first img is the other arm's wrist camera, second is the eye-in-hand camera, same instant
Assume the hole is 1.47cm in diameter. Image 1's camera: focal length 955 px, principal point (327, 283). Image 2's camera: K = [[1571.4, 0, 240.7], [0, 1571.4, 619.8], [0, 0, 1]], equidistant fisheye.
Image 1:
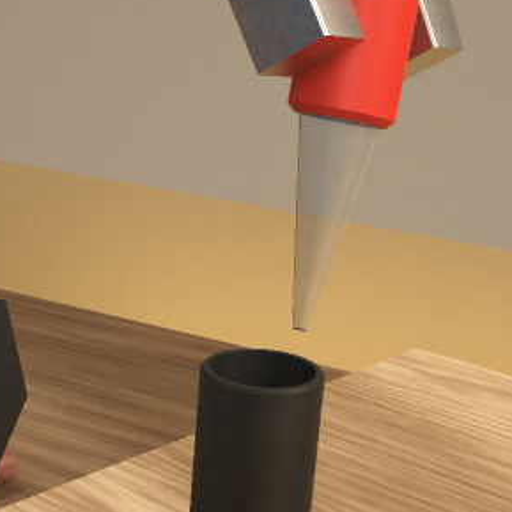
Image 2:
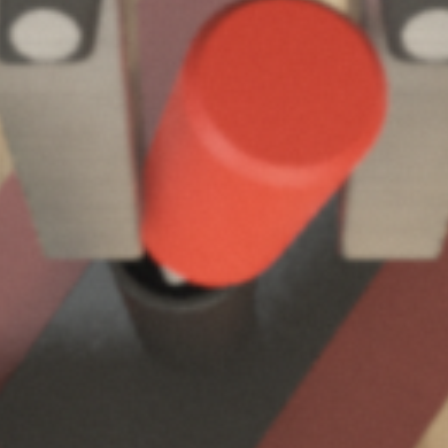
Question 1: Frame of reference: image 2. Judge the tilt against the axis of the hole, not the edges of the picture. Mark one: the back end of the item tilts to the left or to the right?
right
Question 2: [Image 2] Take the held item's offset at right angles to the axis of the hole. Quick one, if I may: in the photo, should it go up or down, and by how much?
Up, 5.8 mm
